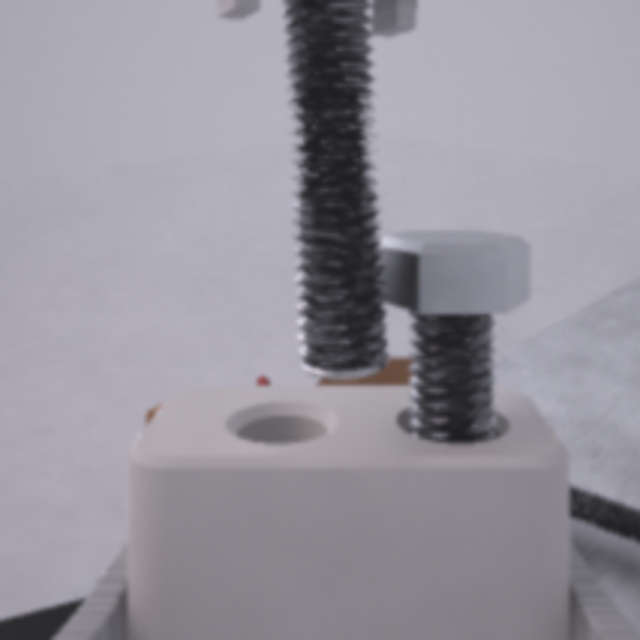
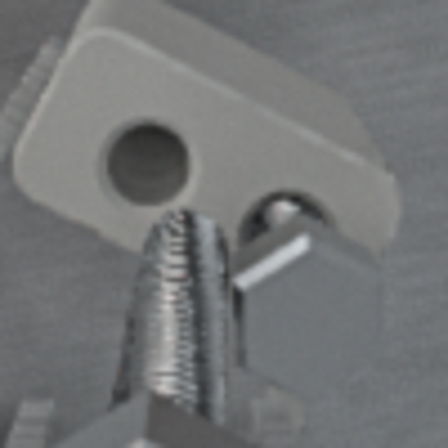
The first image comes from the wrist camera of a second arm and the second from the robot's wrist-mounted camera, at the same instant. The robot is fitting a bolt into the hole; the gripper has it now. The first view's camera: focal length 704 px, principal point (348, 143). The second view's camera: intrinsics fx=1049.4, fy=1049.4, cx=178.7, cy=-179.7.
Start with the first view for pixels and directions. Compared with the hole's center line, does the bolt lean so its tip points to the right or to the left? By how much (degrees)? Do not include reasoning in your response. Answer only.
right, 3 degrees
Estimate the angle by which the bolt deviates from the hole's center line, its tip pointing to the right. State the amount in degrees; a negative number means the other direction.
+3
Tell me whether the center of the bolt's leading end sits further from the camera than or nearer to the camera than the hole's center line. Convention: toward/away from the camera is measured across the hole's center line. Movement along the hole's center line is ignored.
nearer
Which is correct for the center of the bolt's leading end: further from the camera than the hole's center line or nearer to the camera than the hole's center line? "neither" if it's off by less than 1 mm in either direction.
nearer
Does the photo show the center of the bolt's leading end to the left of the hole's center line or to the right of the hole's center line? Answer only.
right
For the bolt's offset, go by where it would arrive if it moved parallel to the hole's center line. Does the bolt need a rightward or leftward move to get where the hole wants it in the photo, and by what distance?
Leftward, 11.1 mm
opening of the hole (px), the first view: (282, 421)
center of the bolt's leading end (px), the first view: (344, 365)
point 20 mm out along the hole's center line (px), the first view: (282, 311)
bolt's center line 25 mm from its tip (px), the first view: (337, 222)
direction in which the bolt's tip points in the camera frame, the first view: [0.05, 1.00, 0.00]
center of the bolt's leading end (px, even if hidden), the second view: (185, 249)
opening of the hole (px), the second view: (148, 168)
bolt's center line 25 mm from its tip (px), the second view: (178, 312)
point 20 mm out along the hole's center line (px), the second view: (145, 206)
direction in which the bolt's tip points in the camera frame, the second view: [0.05, 0.00, 1.00]
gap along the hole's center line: 12.1 mm
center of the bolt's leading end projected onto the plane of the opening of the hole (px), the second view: (184, 224)
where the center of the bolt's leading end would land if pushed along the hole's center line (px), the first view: (344, 434)
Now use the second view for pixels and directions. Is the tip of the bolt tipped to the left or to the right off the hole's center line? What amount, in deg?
right, 3 degrees
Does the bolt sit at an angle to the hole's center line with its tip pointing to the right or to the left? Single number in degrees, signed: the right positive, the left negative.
+3
